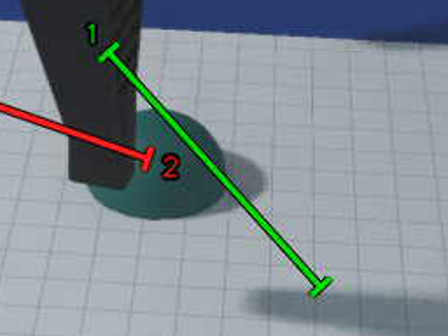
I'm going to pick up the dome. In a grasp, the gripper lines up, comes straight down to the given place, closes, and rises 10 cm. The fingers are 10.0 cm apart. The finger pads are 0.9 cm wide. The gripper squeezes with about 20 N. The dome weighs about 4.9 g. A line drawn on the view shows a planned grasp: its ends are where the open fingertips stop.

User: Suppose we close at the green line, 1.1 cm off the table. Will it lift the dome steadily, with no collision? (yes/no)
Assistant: no
